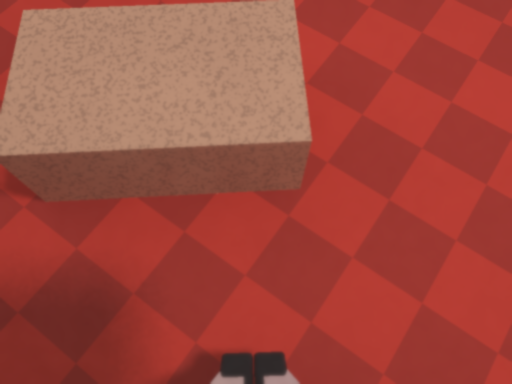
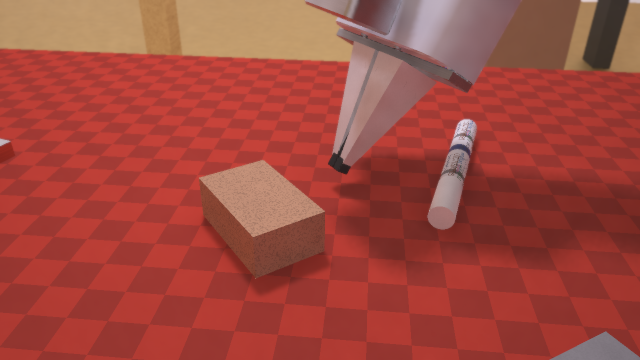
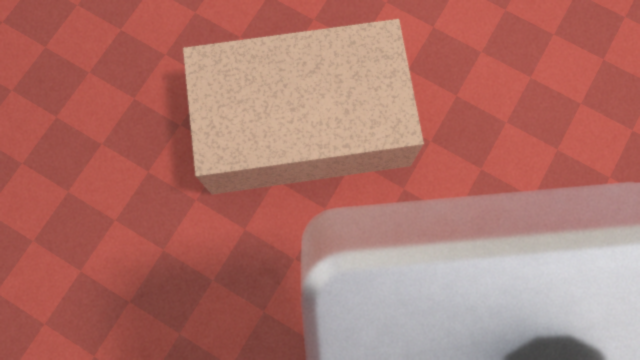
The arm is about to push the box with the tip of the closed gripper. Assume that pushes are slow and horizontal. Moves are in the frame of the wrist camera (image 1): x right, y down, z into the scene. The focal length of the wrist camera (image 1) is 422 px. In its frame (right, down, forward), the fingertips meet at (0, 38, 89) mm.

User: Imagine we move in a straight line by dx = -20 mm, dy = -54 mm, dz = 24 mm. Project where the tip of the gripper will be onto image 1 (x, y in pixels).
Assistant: (177, 131)

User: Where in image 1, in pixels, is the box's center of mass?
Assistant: (167, 103)

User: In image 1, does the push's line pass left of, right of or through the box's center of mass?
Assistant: Through it

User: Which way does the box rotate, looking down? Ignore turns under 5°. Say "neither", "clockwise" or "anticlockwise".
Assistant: neither
